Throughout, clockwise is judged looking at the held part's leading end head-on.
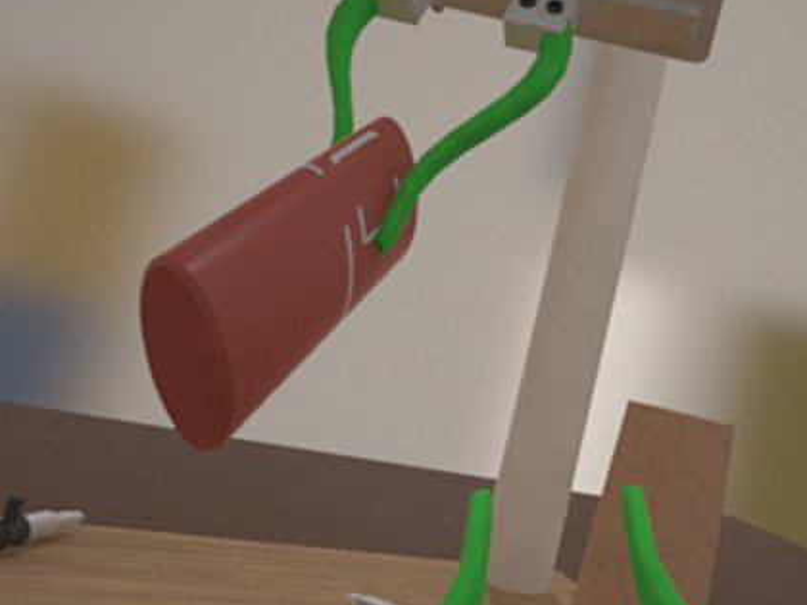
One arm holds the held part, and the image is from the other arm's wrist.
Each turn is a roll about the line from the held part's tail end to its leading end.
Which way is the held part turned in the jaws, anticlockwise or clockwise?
anticlockwise
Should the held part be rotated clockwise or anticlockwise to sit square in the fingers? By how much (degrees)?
clockwise, 4°
